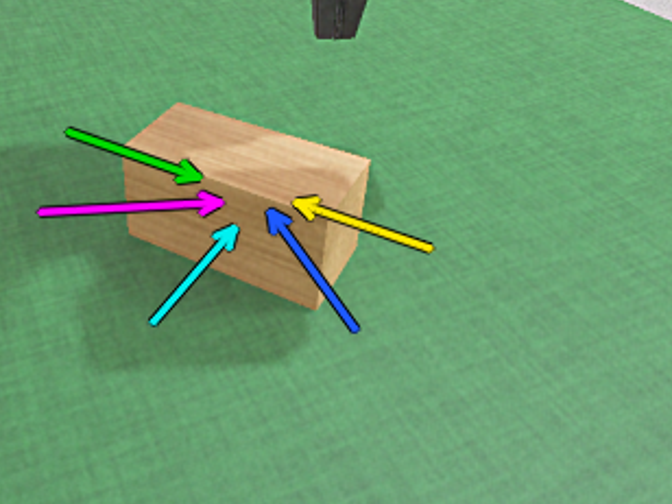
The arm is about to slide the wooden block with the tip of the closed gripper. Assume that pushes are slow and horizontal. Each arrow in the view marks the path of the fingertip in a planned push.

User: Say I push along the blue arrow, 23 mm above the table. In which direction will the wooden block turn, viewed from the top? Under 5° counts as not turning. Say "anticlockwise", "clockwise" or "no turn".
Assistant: anticlockwise
